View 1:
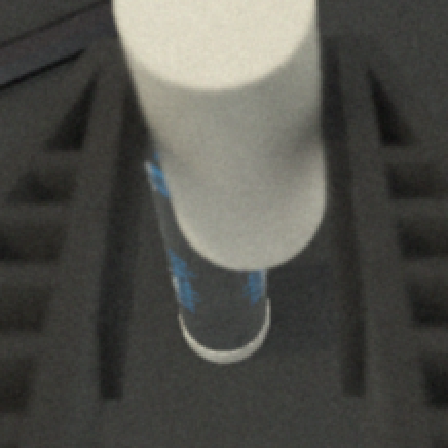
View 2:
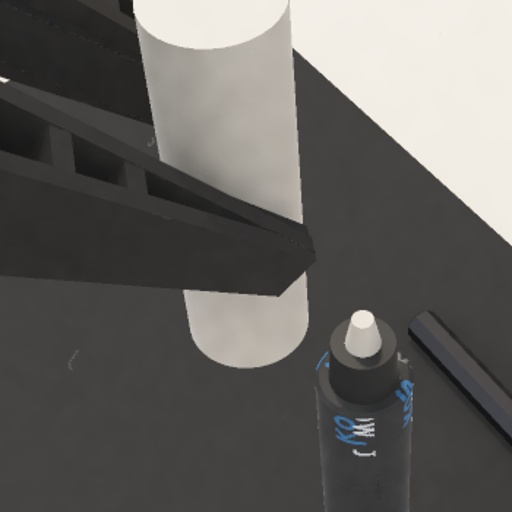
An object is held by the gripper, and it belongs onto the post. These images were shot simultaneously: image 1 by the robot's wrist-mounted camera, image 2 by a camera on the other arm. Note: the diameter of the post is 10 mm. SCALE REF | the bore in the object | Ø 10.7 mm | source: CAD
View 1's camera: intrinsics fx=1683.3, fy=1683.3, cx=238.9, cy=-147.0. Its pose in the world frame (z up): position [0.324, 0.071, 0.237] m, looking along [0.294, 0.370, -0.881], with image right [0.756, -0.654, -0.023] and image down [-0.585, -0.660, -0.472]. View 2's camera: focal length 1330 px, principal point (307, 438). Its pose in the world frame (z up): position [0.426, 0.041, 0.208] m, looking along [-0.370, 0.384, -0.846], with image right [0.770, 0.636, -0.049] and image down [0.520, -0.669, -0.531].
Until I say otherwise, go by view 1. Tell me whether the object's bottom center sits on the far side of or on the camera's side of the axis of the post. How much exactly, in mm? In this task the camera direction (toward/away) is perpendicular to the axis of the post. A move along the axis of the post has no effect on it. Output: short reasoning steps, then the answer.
View 1: bottom at (249, 196), post at (195, 88)
View 2: bottom at (249, 322), post at (362, 319)
Let g be the gap along the axis, d the offset away from view 1's camera, and s the offset to the right in view 1
s ≈ 4.4 mm
In view 1 it looks -10.9 mm out along the axis: 0.35 g + 0.94 d - 0.03 s = -10.9
In view 2 it looks 0.0 mm out along the axis: 0.6 g + 0.21 d - 0.77 s = 0.0
Solving: g = 11.1 mm, d = -15.6 mm
=> 15.6 mm to the camera's side
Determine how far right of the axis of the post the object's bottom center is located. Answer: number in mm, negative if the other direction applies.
4.4
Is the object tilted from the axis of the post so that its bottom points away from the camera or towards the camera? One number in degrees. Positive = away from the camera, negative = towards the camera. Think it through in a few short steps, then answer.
If it were straight, the object would be seen about 17° from end-on
It's seen about 18° from end-on
Its rear end leans 18 - 17 = 1° away from the camera, so its bottom points towards the camera
=> -1
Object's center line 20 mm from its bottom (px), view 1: (237, 125)
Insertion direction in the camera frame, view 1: [0.02, 0.47, 0.88]
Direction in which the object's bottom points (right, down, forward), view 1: [0.06, 0.48, 0.87]
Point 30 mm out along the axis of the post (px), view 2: (359, 158)
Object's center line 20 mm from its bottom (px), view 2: (235, 206)
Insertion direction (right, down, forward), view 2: [0.05, 0.53, 0.85]
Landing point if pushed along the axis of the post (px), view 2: (256, 373)
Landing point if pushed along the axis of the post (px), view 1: (251, 228)
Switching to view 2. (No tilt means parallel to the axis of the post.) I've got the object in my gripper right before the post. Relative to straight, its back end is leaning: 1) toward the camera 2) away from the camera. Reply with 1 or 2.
2
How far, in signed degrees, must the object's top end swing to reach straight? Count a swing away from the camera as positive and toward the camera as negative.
-2°
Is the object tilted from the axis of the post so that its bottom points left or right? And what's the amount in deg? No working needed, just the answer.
1° left
